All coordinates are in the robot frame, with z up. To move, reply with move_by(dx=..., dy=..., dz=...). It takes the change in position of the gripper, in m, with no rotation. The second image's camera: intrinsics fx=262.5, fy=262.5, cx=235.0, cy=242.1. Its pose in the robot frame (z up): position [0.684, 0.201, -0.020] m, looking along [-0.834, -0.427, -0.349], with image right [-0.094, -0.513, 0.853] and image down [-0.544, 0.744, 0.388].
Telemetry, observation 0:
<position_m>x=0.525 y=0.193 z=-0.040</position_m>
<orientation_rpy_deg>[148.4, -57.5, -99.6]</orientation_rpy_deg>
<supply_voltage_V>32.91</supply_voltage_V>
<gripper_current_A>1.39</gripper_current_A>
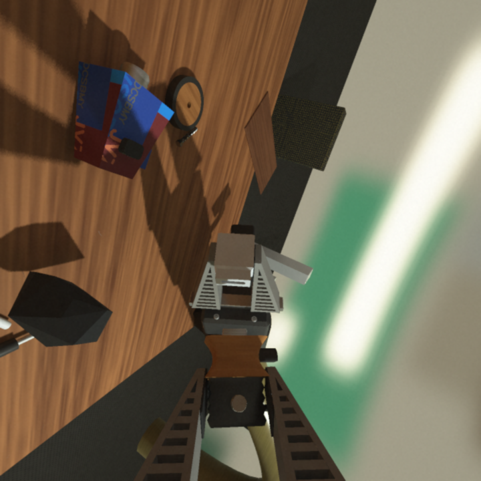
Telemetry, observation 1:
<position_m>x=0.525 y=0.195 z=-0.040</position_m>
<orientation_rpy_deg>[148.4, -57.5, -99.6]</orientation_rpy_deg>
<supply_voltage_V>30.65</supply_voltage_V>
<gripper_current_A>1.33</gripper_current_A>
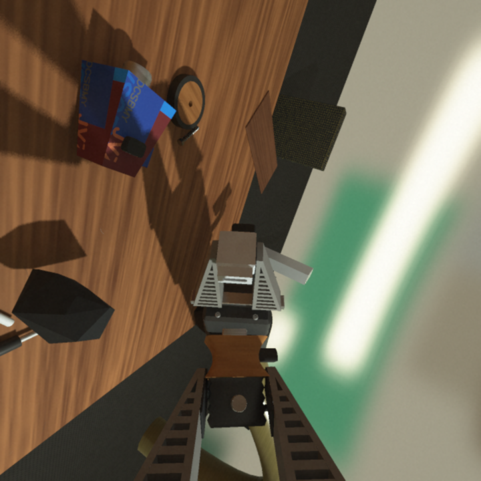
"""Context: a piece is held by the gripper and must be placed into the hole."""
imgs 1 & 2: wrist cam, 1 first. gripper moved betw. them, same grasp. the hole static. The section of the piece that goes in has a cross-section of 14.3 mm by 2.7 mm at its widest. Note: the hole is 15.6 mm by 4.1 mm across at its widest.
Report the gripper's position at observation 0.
x=0.525 y=0.193 z=-0.040
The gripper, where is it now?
x=0.525 y=0.195 z=-0.040
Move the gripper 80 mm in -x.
move_by(dx=-0.080, dy=0.000, dz=0.000)
